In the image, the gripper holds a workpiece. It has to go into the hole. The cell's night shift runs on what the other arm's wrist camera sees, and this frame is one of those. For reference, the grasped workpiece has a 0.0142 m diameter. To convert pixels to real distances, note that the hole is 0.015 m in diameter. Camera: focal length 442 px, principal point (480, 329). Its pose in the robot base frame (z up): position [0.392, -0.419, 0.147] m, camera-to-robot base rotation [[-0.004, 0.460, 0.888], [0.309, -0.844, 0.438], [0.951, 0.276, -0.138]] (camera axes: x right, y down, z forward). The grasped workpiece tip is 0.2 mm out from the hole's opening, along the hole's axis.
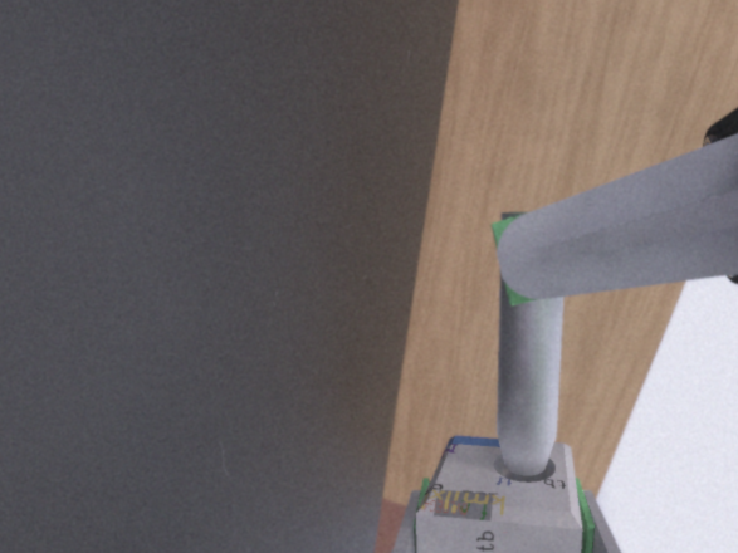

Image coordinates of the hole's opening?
(524, 465)
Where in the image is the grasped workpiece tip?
(525, 464)
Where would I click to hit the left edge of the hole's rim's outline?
(493, 463)
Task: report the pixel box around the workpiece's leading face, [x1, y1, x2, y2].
[504, 454, 545, 475]
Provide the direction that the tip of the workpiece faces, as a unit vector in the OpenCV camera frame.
[-0.01, 0.98, 0.22]
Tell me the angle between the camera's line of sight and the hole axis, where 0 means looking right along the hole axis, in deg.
60.6°
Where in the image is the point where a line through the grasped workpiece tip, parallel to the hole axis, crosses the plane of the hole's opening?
(525, 465)
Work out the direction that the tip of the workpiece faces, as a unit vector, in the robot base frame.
[0.64, -0.73, 0.23]
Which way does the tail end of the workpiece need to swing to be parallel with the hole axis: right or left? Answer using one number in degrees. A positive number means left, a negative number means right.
0.0
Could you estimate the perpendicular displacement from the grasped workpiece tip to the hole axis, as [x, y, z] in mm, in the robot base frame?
[0.0, 0.0, -0.1]
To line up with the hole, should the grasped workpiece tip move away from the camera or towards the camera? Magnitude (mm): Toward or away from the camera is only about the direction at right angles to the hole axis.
0 mm
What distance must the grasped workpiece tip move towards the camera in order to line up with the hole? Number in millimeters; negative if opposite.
0
